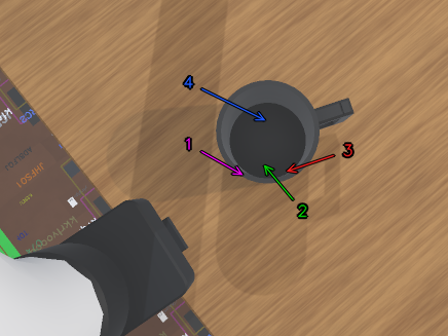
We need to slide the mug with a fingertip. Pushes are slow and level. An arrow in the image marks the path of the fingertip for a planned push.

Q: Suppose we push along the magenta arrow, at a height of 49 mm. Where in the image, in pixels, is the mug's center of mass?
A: [275, 134]

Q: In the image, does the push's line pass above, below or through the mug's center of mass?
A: Below it

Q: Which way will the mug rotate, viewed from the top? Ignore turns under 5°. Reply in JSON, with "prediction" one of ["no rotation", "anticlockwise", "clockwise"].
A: {"prediction": "anticlockwise"}
